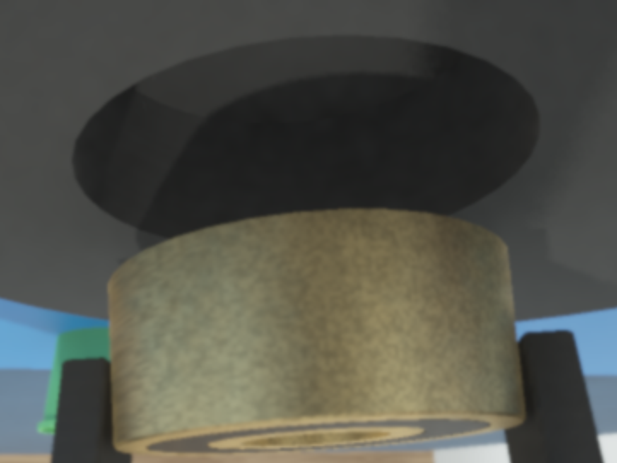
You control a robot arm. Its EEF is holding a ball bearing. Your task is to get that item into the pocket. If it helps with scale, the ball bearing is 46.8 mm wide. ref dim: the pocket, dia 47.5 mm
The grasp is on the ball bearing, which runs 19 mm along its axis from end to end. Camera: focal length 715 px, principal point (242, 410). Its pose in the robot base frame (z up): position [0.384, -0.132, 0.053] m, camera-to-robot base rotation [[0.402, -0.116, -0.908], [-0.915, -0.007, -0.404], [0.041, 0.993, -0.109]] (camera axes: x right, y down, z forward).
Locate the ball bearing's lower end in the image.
(303, 286)
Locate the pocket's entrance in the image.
(300, 175)
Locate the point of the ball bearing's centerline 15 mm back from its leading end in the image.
(312, 409)
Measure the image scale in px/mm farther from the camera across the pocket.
4.0
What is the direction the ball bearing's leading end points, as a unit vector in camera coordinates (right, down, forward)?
[-0.06, -0.99, 0.12]
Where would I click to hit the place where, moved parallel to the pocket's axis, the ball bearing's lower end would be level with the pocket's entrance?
(300, 215)
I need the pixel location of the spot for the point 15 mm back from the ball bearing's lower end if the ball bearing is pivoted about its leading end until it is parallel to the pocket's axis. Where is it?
(310, 409)
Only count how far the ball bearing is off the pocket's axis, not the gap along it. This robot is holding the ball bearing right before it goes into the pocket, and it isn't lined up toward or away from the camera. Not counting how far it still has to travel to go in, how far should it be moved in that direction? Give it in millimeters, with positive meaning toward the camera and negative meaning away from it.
+11 mm
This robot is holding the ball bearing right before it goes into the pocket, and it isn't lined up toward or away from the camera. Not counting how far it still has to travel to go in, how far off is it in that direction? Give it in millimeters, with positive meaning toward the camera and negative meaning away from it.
-11 mm
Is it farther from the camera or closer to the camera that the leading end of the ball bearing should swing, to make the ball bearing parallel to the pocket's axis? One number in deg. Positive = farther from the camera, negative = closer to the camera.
0
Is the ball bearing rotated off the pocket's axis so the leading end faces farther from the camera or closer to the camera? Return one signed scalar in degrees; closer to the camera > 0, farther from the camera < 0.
0
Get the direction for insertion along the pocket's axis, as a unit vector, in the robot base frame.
[0.00, 0.00, -1.00]
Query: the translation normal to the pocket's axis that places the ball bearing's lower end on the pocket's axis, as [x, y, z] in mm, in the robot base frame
[10.1, 5.4, 0.0]
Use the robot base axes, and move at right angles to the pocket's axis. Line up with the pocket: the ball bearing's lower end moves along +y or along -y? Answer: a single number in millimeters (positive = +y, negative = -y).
+5
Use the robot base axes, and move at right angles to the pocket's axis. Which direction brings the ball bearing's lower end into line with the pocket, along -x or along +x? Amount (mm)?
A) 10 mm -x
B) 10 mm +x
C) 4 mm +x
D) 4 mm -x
B
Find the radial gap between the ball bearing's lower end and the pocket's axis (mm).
11 mm
